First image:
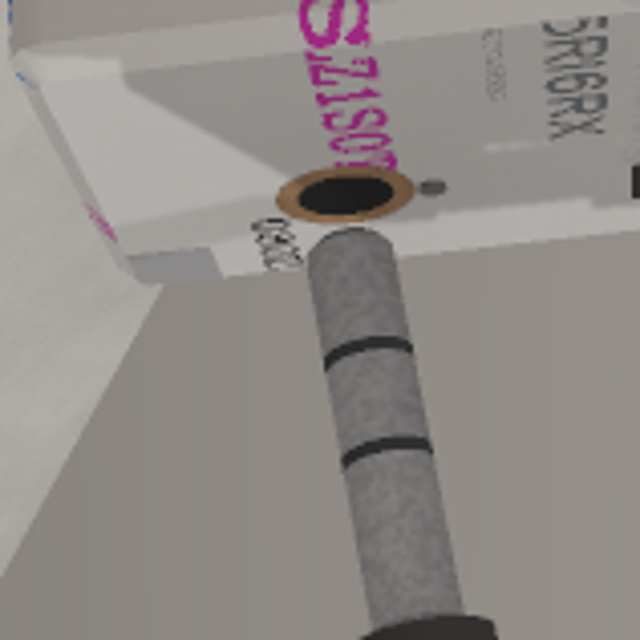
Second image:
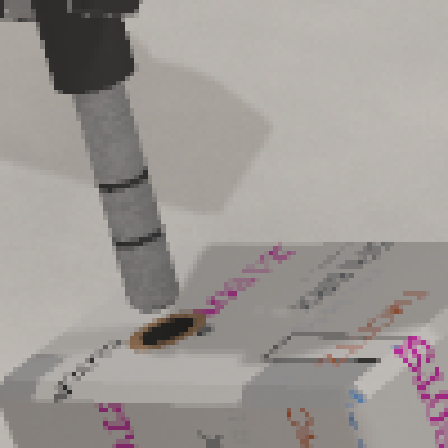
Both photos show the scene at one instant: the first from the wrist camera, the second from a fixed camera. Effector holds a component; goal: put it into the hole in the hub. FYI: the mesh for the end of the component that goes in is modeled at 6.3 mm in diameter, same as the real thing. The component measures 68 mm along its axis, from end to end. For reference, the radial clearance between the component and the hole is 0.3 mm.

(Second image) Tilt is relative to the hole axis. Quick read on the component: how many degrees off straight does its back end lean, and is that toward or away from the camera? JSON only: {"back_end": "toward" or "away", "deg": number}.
{"back_end": "toward", "deg": 2.4}

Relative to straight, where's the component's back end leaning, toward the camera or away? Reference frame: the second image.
It's leaning toward the camera.

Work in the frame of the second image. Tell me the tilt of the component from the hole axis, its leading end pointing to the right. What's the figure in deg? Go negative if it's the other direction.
-5.3
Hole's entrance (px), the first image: (345, 195)
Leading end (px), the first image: (346, 241)
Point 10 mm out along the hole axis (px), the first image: (356, 324)
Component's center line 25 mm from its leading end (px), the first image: (408, 569)
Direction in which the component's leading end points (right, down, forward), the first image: [-0.17, -0.91, 0.38]
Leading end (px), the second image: (156, 304)
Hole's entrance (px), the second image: (167, 331)
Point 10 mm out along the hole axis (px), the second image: (139, 257)
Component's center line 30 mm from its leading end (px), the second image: (95, 77)
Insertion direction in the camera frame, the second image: [0.35, 0.90, 0.26]
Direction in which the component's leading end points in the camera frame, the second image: [0.25, 0.92, 0.30]
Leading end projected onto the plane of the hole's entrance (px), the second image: (166, 330)
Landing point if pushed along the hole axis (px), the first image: (342, 195)
